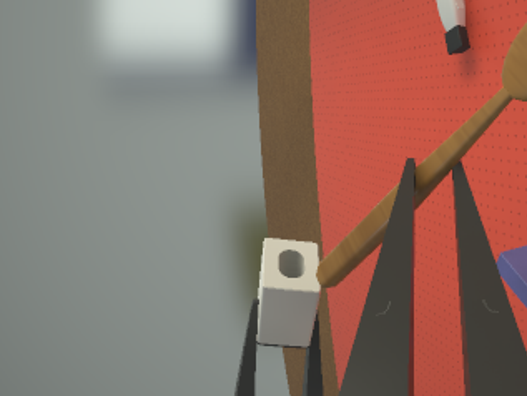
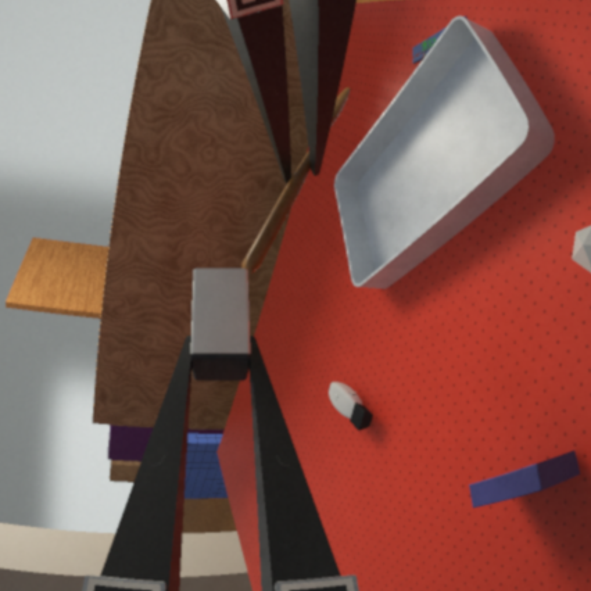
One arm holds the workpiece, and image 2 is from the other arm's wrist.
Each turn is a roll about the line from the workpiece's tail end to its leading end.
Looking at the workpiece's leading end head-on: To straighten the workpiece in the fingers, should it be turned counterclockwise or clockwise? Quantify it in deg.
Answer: 34° counterclockwise
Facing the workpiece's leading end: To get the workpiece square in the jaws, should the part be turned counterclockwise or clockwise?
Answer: counterclockwise
